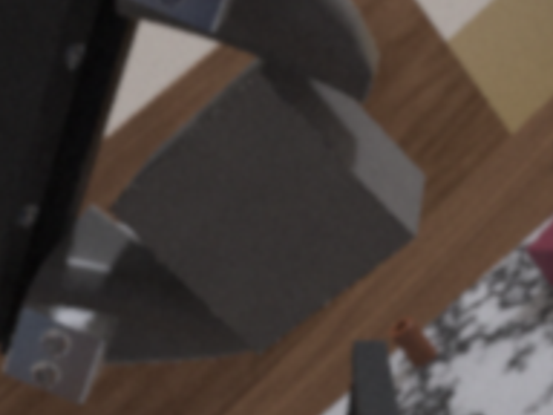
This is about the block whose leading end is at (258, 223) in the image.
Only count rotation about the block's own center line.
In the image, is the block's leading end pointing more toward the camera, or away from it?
Toward
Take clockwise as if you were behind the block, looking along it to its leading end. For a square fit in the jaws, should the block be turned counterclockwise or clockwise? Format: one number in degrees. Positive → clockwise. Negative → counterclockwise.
25
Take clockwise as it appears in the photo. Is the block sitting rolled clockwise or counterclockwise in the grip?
Clockwise
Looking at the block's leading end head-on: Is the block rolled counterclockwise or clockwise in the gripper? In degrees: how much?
Clockwise, 25°
